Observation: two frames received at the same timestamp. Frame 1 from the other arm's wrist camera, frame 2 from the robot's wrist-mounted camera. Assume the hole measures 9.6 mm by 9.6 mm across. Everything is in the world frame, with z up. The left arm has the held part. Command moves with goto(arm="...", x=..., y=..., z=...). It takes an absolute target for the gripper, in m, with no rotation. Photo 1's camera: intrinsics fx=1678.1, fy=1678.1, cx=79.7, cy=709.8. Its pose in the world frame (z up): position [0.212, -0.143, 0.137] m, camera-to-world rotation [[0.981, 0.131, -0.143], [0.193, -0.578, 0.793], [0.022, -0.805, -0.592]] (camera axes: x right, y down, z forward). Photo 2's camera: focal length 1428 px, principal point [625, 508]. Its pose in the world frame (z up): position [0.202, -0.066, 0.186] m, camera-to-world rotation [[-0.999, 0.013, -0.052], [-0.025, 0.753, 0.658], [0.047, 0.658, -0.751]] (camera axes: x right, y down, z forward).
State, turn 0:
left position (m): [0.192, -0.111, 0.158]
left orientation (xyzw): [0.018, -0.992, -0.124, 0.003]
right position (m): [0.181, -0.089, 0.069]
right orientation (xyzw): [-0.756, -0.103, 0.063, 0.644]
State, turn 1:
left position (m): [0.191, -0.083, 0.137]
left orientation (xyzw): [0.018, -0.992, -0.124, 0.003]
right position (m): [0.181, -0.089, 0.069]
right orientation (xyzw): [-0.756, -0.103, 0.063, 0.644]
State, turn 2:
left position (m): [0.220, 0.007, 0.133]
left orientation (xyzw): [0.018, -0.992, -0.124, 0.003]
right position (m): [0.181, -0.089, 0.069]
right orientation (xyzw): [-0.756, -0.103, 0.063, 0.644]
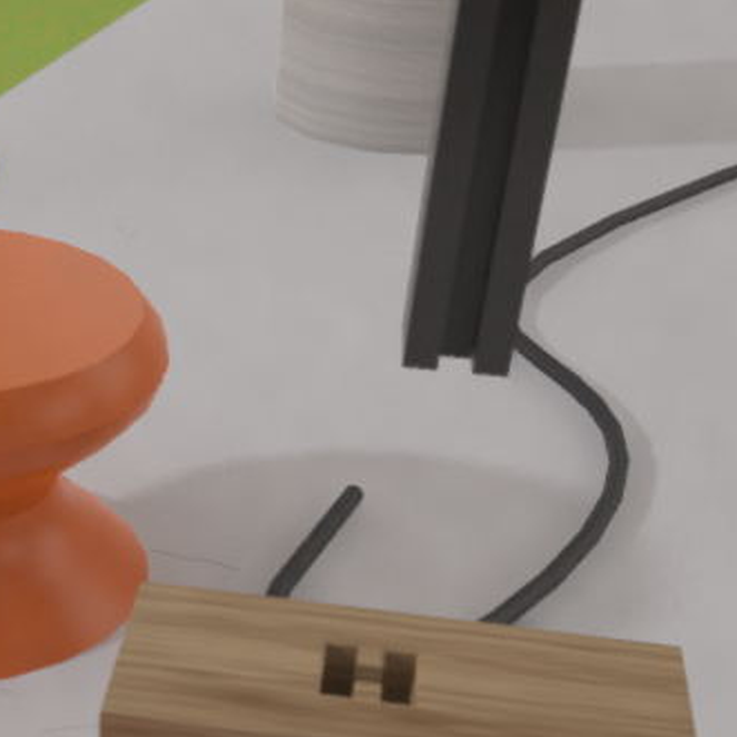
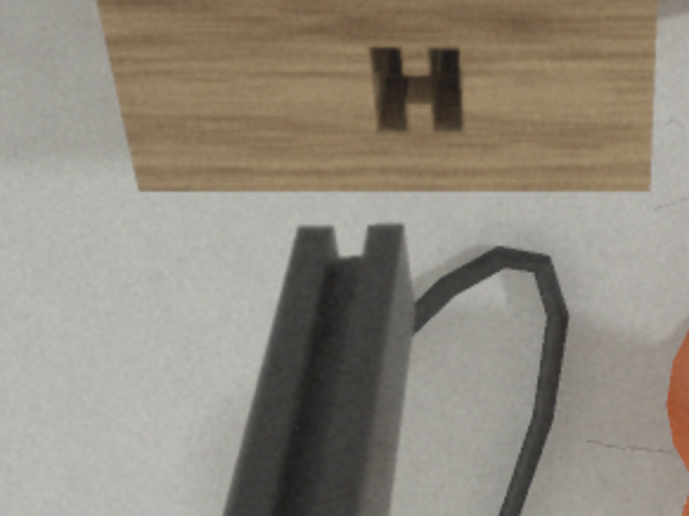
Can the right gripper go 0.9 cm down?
goto(arm="right", x=0.181, y=-0.089, z=0.060)

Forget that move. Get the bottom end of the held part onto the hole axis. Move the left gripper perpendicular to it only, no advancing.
goto(arm="left", x=0.217, y=0.006, z=0.133)

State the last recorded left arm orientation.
[0.018, -0.992, -0.124, 0.003]
